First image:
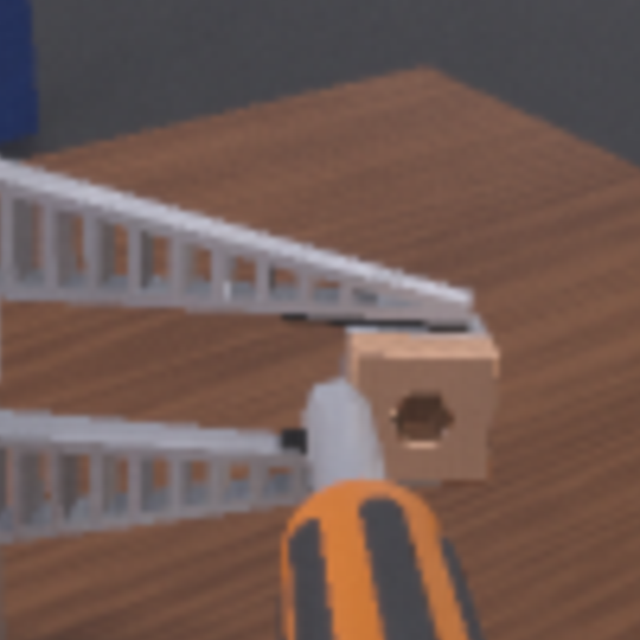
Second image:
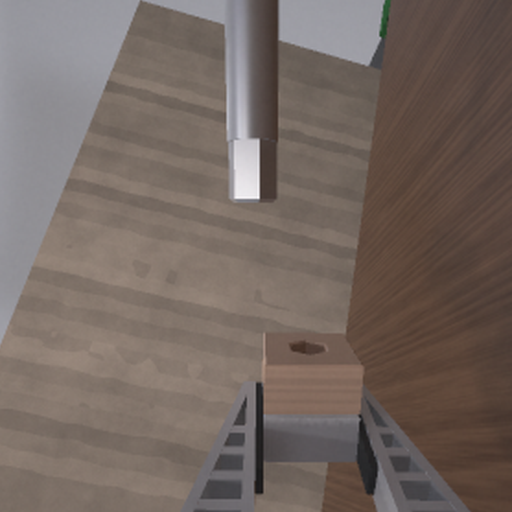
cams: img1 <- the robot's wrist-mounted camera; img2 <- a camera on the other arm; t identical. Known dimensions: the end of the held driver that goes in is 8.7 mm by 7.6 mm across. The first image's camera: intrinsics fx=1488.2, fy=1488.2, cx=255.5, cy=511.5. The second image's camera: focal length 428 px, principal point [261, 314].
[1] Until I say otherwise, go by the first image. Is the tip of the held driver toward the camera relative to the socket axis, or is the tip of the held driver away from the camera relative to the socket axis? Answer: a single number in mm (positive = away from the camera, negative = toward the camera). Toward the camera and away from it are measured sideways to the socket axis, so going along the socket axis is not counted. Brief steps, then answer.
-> The first image: tip at [335, 407], socket at [422, 419]
The second image: tip at [252, 202], socket at [308, 347]
Let g be the gap along the axis, d the offset away from the first image's camera, and s the offset to the right in the first image
s ≈ -11.7 mm
In the first image it looks -5.2 mm out along the axis: 0.35 g + 0.94 d + 0.07 s = -5.2
In the second image it looks 25.3 mm out along the axis: 0.94 g + 0.14 d + 0.31 s = 25.3
Solving: g = 33.3 mm, d = -17.1 mm
So: -17.1
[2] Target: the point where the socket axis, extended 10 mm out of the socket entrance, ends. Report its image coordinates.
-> [429, 441]
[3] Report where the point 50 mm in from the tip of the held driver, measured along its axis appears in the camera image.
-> [363, 561]
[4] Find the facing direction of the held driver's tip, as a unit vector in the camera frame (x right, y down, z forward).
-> [-0.01, -0.38, 0.93]
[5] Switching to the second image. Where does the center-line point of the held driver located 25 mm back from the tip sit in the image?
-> [252, 43]
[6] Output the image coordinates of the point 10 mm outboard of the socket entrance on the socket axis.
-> [310, 305]
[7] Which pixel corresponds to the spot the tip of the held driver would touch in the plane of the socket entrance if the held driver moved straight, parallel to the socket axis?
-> [252, 374]
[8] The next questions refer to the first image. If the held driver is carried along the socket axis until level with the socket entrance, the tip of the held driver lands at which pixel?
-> [324, 337]
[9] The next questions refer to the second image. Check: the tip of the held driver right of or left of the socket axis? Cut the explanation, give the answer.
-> left
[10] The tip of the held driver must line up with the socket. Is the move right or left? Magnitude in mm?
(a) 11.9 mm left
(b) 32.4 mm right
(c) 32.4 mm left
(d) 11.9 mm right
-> d
